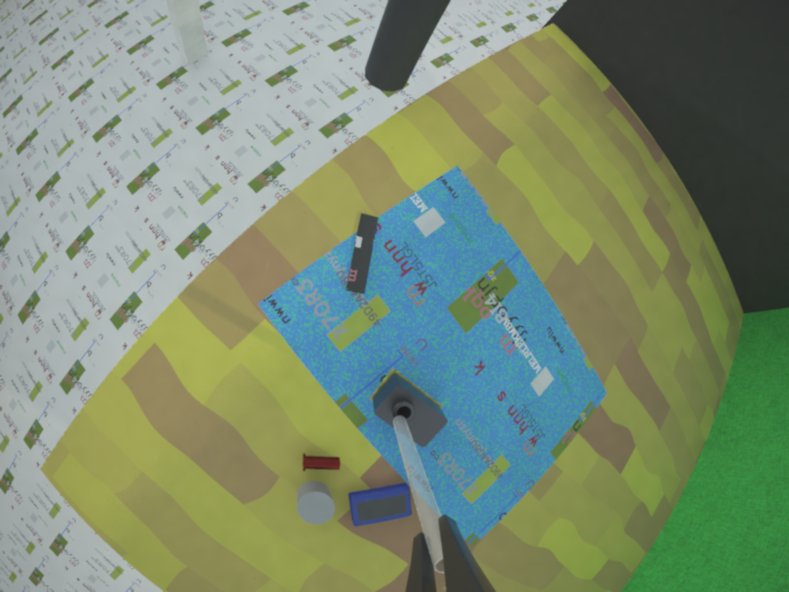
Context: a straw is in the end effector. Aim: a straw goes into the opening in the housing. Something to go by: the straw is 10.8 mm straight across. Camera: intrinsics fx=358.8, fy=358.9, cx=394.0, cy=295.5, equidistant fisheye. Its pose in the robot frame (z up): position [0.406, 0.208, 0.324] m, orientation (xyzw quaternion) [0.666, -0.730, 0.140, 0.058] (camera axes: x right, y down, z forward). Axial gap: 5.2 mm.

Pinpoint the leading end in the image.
x=399, y=421

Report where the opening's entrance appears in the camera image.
x=404, y=412

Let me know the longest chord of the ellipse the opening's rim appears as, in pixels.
15

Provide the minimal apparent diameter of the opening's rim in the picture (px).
13

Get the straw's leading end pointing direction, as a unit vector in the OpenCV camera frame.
[-0.11, -0.07, 0.99]

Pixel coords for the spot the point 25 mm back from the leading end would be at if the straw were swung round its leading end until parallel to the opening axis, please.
x=403, y=435

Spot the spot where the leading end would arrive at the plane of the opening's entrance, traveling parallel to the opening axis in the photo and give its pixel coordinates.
x=398, y=418

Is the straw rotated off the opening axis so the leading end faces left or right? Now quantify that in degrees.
1° left

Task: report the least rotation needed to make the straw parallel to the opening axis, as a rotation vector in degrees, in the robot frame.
[-1, -1, 0]

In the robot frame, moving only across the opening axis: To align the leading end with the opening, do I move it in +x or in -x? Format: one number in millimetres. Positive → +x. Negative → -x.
5

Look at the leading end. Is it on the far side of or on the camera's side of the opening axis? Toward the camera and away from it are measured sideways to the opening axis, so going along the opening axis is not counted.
Far side

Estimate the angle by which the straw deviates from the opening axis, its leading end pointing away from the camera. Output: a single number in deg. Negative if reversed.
1
